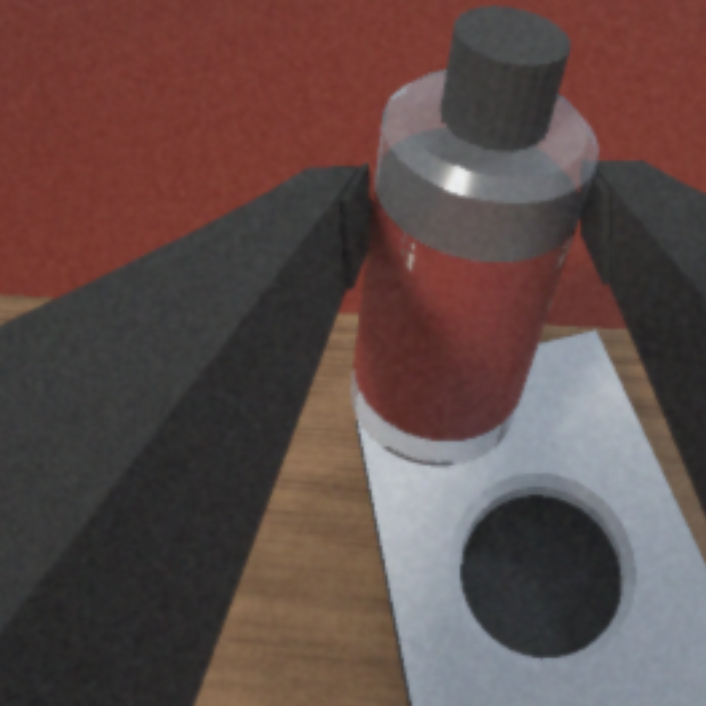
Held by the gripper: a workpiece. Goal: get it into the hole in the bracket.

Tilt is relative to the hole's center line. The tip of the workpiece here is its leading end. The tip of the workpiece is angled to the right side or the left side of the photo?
It is angled to the left side.
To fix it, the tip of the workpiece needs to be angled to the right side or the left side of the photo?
It needs to be angled to the right side.
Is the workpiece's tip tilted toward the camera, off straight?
Yes.
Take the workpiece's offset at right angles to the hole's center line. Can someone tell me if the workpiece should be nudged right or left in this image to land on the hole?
It should be nudged right.
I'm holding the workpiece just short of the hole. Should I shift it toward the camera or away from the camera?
I should shift it toward the camera.
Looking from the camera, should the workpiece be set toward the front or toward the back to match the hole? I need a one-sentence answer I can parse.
It should be set toward the front.
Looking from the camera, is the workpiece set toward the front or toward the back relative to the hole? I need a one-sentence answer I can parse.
It is set toward the back.
